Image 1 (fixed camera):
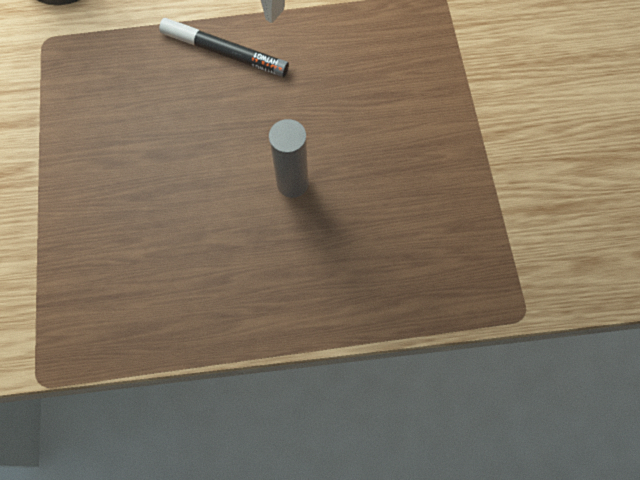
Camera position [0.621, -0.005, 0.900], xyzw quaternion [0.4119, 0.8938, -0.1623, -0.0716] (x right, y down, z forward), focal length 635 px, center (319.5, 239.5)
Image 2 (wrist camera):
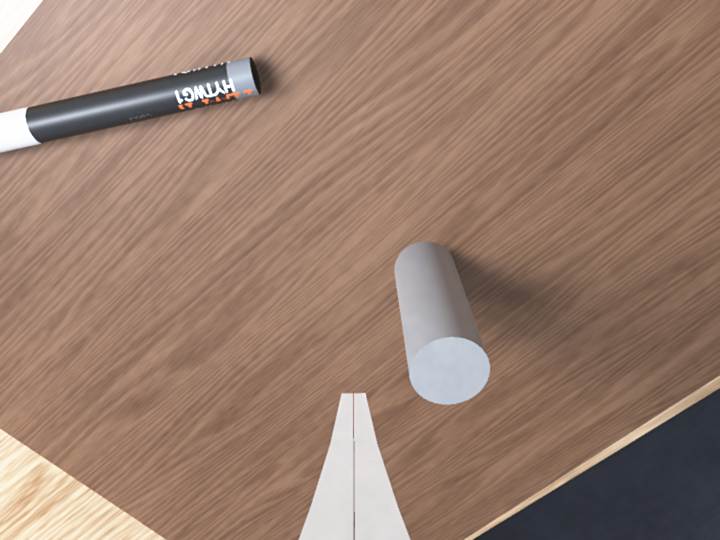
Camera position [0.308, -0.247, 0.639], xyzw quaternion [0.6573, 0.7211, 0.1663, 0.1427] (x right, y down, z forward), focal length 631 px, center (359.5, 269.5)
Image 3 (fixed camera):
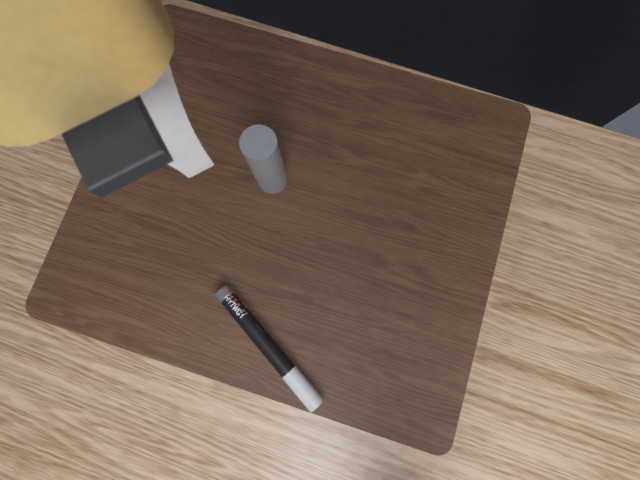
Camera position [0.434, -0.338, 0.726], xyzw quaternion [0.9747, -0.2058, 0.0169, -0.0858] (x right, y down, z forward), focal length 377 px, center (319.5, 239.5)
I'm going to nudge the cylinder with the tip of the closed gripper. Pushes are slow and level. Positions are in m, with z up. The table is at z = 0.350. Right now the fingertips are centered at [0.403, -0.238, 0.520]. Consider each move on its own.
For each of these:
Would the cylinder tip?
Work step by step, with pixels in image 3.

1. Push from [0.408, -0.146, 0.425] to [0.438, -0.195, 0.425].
Center of mass: [266, 163]
Path: [202, 112] to [257, 148]
The push is 0.075 m up, and the edge of the base is 0.015 m past the center of mass.
Tipping takes table friction over about 0.2, and most tables have more.
Answer: Yes.

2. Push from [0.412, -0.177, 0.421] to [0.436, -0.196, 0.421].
Center of mass: [266, 163]
Path: [222, 143] to [256, 152]
The push is 0.071 m up, and the edge of the base is 0.015 m past the center of mass.
Tipping takes table friction over about 0.2, and most tables have more.
Answer: Yes.
